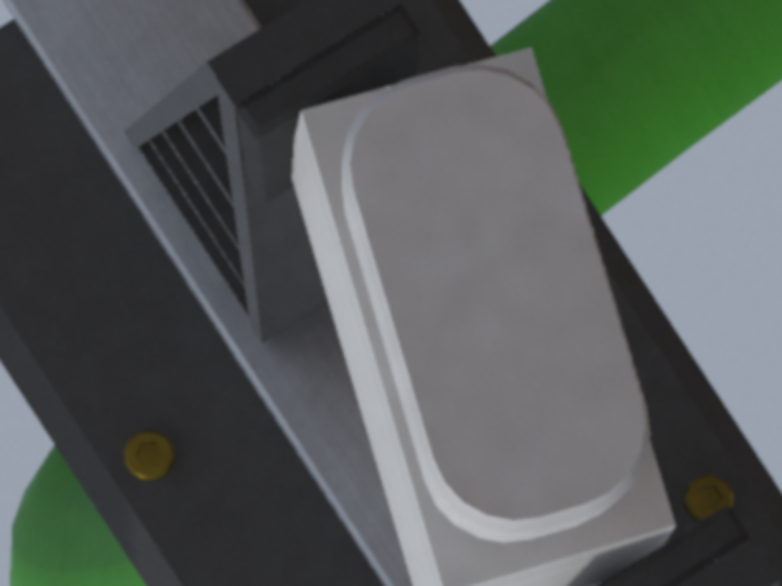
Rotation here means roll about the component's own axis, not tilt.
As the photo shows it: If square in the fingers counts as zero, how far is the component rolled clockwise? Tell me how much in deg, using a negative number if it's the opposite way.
17
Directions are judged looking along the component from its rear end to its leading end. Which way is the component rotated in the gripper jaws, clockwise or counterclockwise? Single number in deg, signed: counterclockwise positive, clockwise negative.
17
